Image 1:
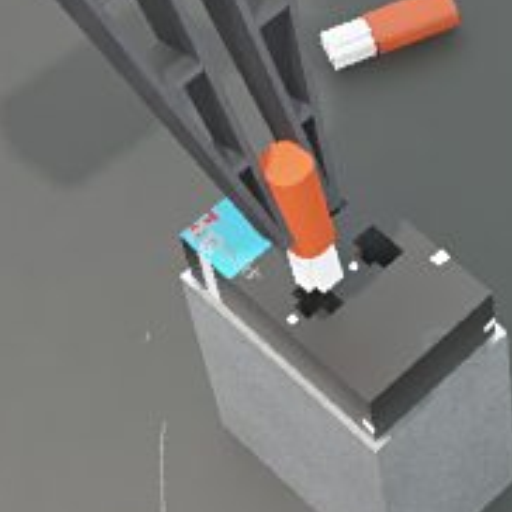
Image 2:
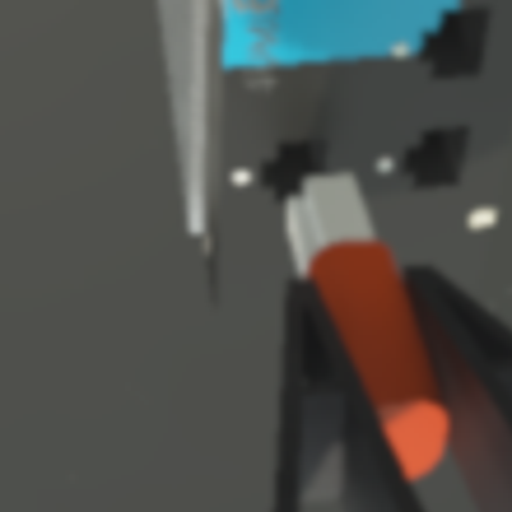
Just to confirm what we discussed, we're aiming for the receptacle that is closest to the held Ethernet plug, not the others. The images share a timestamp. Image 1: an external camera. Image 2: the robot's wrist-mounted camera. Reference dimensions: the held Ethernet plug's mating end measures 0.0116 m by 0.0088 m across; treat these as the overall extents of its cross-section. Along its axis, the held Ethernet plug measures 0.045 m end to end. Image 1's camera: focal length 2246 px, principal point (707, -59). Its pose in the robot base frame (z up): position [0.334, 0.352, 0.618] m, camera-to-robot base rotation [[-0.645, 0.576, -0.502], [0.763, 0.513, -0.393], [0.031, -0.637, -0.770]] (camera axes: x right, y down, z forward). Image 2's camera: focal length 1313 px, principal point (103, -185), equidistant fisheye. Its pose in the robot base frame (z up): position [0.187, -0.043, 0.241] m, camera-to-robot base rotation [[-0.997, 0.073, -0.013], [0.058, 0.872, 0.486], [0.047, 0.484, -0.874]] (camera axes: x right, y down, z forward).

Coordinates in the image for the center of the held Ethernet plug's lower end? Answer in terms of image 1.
(318, 273)

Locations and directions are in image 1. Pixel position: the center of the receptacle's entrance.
(317, 298)

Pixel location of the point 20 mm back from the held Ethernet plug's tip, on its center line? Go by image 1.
(304, 226)

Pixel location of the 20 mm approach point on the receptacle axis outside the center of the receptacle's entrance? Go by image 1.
(309, 257)

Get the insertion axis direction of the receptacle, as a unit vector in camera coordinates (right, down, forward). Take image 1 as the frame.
[-0.03, 0.64, 0.77]

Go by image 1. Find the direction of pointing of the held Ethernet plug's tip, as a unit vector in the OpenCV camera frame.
[0.06, 0.70, 0.71]

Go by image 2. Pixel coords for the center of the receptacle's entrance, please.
(300, 171)

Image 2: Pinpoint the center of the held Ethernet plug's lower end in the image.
(326, 207)

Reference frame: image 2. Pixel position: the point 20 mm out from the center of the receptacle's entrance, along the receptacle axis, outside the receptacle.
(324, 273)

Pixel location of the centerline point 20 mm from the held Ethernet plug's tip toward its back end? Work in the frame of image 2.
(354, 302)

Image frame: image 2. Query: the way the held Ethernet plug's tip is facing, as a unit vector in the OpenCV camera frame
[-0.04, -0.37, 0.93]

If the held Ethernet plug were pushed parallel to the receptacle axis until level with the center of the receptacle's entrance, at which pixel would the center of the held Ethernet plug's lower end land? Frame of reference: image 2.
(316, 166)

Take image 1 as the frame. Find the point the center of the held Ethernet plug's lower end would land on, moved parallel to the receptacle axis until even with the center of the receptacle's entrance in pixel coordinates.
(322, 290)

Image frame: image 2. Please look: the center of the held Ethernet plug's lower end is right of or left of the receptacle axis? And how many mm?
2 mm right

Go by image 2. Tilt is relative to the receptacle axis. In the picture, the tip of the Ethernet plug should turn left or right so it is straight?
right

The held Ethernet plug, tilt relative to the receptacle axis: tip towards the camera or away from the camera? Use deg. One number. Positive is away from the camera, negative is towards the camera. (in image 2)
7

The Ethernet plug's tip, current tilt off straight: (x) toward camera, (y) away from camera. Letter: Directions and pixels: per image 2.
y

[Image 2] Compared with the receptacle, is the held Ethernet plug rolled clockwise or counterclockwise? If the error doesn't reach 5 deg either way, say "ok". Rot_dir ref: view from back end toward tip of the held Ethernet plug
ok
